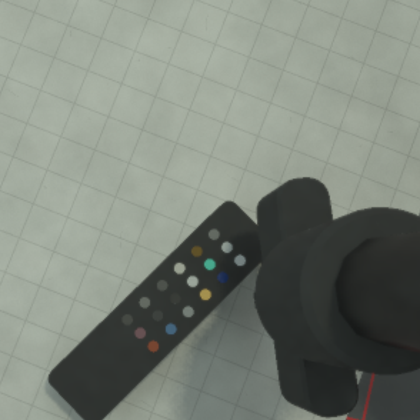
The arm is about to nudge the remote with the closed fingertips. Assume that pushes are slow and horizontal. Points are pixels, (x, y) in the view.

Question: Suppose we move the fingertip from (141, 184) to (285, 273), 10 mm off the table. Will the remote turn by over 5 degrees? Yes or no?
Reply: Yes
